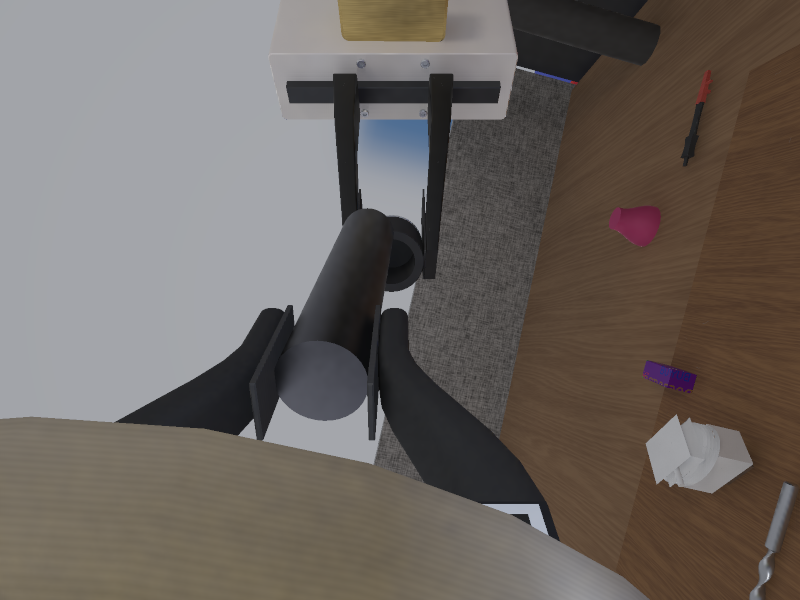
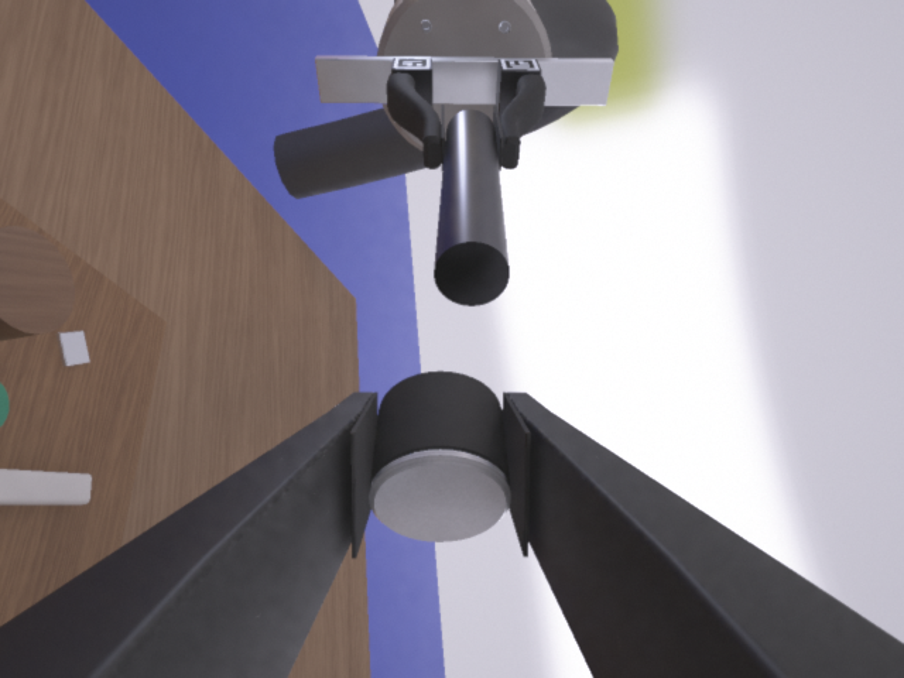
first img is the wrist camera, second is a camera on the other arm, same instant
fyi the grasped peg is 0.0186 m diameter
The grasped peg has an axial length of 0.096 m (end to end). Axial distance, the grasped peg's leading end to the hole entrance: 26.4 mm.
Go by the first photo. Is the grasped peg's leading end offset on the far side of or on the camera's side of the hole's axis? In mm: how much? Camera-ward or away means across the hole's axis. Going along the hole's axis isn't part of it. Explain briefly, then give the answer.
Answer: The first photo: tip at (368, 233), hole at (391, 262)
The second photo: tip at (471, 275), hole at (440, 415)
Let g be the gap along the axis, d the offset away from the first photo's camera, and s the offset to the right in the first photo
s ≈ -10.1 mm
In the first photo it looks -9.9 mm out along the axis: 0.35 g + 0.93 d + 0.06 s = -9.9
In the second photo it looks 33.6 mm out along the axis: 0.73 g - 0.68 d - 0.08 s = 33.6
Solving: g = 26.4 mm, d = -19.9 mm
So: Camera's side, 19.9 mm
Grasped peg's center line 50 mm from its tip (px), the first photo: (350, 288)
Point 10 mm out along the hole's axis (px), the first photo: (390, 270)
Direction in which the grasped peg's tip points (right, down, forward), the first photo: [0.04, -0.43, 0.90]
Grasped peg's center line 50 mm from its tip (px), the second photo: (471, 187)
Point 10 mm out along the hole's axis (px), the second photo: (440, 384)
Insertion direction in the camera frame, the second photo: [0.01, 0.63, -0.77]
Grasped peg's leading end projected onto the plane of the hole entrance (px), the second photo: (477, 345)
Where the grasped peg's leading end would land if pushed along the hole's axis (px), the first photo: (372, 213)
